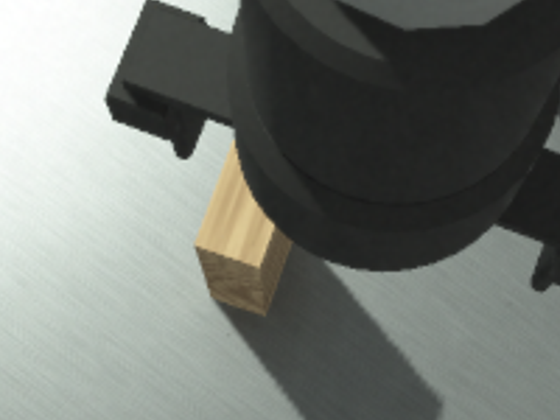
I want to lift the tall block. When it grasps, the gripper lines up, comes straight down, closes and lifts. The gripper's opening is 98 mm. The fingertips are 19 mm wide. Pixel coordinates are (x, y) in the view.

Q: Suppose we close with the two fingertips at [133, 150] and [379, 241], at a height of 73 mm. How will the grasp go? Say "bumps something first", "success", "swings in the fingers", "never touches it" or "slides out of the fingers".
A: success
